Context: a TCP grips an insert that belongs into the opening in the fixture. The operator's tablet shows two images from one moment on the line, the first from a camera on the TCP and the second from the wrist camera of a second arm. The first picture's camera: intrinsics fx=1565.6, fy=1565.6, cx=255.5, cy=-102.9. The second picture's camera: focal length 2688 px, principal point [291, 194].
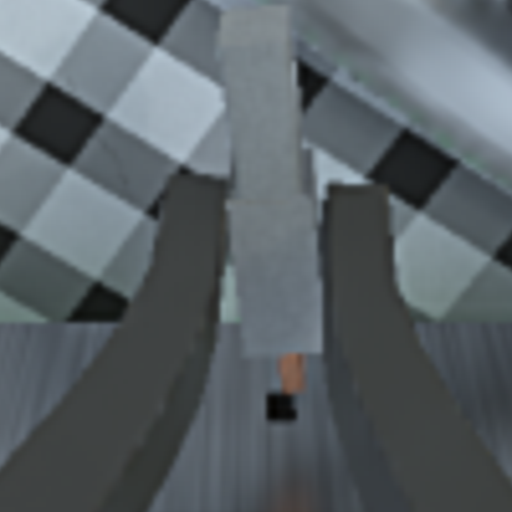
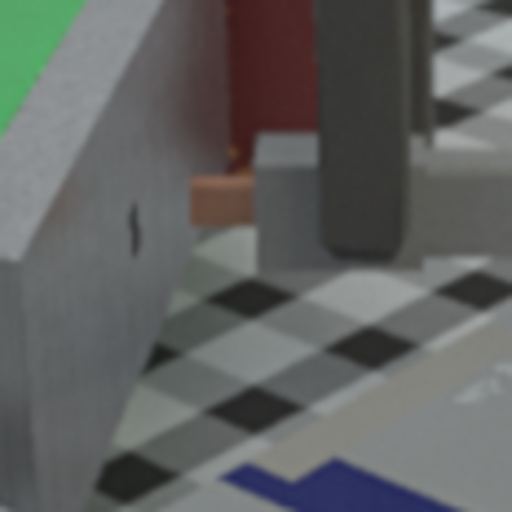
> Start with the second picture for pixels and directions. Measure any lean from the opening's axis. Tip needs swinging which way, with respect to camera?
Away from the camera.
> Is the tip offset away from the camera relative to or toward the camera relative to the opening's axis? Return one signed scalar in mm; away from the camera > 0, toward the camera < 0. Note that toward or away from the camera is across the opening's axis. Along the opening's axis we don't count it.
-3
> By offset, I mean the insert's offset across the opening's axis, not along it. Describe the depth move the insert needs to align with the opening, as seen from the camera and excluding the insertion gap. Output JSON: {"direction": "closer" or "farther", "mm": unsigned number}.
{"direction": "farther", "mm": 3}
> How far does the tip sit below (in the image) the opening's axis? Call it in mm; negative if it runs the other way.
-3
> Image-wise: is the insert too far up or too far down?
Too far up
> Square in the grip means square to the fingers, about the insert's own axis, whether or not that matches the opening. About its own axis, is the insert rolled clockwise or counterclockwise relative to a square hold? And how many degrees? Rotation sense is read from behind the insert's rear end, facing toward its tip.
Can't tell exactly from this view: probably between 6° clockwise and 21° counterclockwise. I'd look again from closer, or from another side.
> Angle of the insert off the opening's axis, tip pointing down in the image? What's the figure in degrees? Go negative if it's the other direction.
2
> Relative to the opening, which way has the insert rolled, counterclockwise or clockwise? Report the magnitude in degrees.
Can't tell exactly from this view: somewhere between 17° clockwise and 11° counterclockwise. I'd look again from closer, or from another side.
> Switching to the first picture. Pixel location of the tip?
[293, 379]
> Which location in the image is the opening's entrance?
[281, 407]
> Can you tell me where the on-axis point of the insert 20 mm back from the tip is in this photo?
[273, 192]
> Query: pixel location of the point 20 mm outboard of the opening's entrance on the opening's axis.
[281, 227]
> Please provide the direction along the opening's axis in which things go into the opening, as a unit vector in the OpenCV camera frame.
[0.00, 0.95, 0.30]
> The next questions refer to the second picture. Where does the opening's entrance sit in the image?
[134, 230]
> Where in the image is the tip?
[191, 201]
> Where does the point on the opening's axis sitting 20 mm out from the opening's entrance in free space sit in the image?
[344, 239]
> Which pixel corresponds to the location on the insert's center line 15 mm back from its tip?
[352, 202]
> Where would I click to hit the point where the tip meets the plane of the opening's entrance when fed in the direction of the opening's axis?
[130, 199]
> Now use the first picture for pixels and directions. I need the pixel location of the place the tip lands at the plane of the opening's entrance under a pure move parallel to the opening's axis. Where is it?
[293, 430]
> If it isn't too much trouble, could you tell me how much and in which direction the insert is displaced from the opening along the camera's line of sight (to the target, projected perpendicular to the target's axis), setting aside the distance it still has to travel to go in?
4 mm toward the camera
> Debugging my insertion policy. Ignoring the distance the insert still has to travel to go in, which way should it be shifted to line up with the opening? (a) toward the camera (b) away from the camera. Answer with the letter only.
b
